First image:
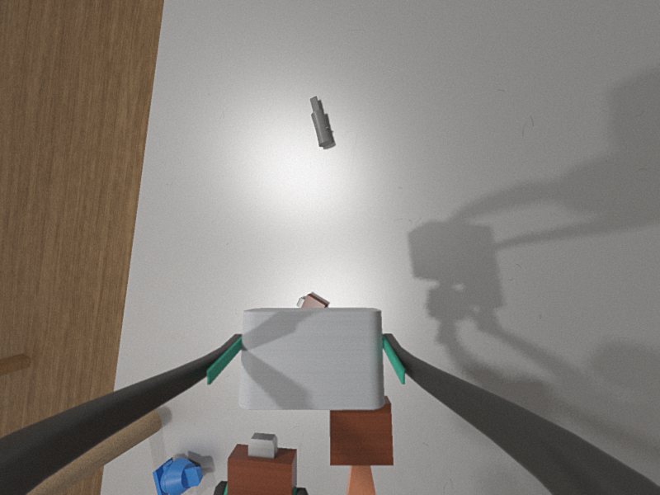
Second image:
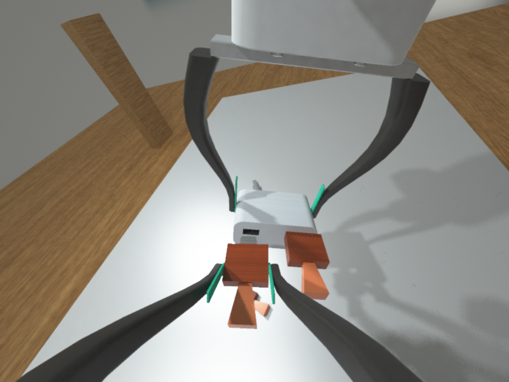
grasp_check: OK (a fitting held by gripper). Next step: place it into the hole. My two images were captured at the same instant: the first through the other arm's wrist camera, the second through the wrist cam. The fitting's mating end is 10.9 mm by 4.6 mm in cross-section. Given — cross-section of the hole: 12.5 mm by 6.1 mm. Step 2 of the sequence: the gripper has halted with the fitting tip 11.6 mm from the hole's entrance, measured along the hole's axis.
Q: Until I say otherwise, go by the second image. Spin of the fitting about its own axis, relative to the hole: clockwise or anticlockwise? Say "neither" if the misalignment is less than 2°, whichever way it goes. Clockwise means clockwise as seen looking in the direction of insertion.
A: Anticlockwise
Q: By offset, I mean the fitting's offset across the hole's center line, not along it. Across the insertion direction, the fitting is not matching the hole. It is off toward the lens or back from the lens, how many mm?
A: Toward the lens, 7.2 mm.
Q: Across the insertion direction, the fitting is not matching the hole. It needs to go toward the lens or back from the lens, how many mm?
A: Back from the lens, 7.2 mm.
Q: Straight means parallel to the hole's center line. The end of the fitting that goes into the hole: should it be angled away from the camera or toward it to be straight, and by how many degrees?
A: Away from the camera, 8°
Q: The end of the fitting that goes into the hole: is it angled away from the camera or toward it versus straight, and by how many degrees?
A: Toward the camera, 8°
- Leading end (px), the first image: [263, 436]
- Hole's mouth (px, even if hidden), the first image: [272, 399]
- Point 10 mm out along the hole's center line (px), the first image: [271, 423]
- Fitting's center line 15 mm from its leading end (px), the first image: [262, 473]
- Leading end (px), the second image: [248, 237]
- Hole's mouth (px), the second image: [251, 232]
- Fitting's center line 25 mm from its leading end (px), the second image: [246, 273]
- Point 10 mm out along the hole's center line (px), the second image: [250, 242]
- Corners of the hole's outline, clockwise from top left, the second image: [243, 228], [259, 230], [258, 235], [242, 234]
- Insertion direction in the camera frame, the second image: [0.02, -0.60, 0.80]
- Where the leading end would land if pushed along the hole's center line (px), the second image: [249, 225]
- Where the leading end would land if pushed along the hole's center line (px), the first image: [264, 406]
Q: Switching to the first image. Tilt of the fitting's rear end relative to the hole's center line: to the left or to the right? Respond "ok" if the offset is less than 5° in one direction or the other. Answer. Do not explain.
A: ok
